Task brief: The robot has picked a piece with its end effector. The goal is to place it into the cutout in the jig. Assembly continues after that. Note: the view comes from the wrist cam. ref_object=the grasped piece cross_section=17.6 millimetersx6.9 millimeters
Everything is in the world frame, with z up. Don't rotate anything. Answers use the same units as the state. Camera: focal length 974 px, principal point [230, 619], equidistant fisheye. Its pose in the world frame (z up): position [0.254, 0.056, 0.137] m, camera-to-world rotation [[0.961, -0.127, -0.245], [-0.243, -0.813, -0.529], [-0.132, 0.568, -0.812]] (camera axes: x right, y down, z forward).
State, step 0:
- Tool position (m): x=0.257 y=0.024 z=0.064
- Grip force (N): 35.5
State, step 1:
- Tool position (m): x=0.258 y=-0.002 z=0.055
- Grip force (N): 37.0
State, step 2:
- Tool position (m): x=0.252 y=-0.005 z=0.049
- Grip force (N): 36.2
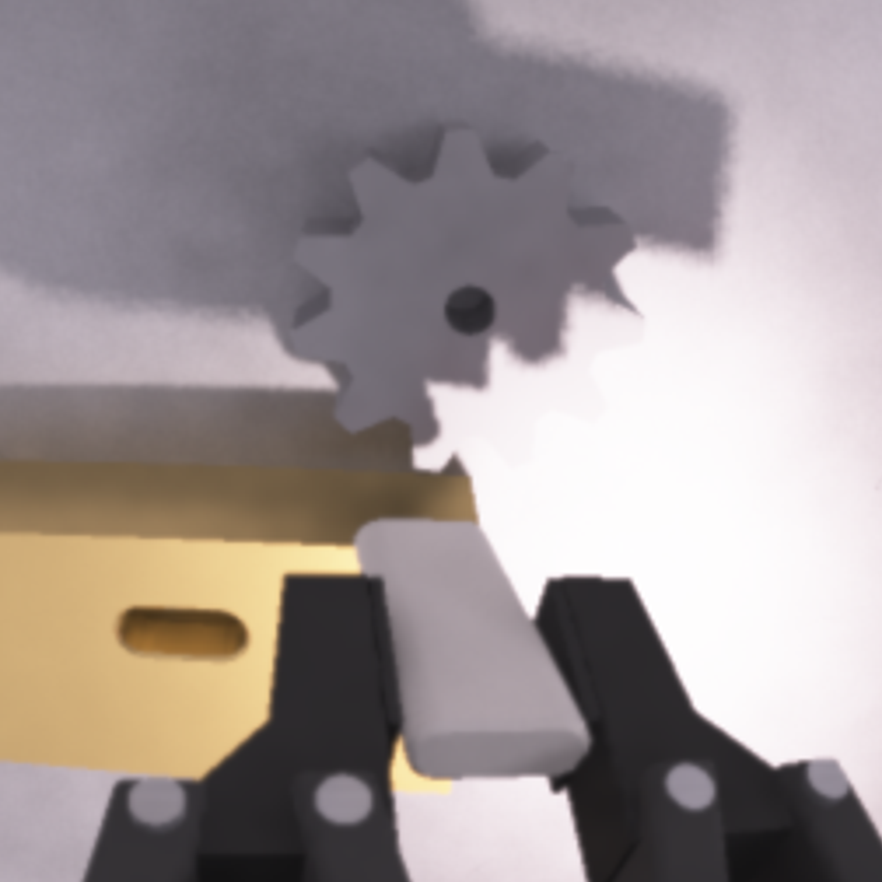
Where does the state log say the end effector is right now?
x=0.252 y=-0.005 z=0.049
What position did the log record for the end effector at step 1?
x=0.258 y=-0.002 z=0.055
